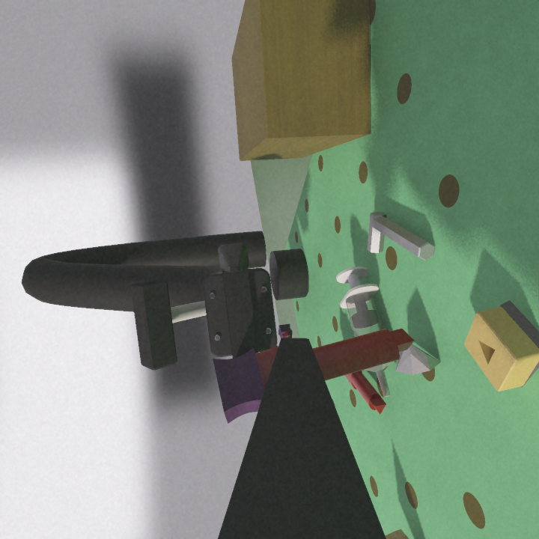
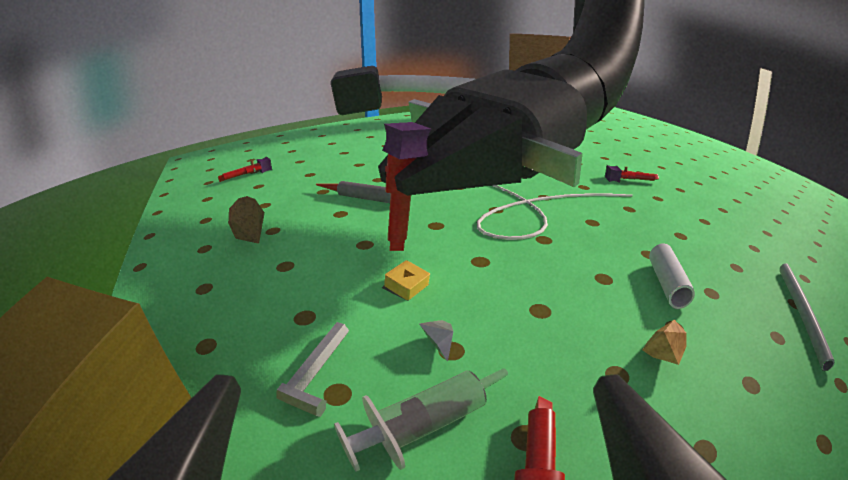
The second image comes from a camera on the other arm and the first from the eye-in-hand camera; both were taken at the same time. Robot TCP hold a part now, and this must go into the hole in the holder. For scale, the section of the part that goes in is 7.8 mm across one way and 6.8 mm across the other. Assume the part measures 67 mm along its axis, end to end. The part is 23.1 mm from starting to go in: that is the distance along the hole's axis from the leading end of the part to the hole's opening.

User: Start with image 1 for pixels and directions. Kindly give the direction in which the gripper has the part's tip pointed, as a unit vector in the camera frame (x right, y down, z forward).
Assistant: [0.96, -0.22, 0.17]
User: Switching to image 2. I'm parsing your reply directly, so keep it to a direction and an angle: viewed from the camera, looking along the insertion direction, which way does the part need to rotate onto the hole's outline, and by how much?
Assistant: counterclockwise 15°
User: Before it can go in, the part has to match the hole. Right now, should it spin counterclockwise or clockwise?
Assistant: counterclockwise
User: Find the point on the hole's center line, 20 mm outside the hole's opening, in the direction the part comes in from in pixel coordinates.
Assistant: (410, 246)
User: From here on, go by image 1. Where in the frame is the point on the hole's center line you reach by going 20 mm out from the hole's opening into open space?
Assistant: (430, 364)
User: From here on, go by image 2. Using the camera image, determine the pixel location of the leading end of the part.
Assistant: (396, 248)
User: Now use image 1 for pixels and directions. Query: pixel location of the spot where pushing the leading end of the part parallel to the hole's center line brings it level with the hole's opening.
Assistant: (469, 325)
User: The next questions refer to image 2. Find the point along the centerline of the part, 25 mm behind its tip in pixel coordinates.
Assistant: (399, 206)
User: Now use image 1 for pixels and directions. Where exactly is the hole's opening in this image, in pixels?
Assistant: (487, 351)
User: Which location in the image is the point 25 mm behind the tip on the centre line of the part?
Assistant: (342, 357)
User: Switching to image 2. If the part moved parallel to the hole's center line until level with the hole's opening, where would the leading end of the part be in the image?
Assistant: (394, 281)
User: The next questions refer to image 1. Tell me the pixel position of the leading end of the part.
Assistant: (408, 339)
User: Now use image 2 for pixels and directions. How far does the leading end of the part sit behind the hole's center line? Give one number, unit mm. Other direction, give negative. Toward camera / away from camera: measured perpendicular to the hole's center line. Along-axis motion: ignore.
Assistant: -7.5
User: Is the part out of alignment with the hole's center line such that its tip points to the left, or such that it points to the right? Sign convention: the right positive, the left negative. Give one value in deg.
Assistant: -1
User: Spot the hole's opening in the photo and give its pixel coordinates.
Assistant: (407, 273)
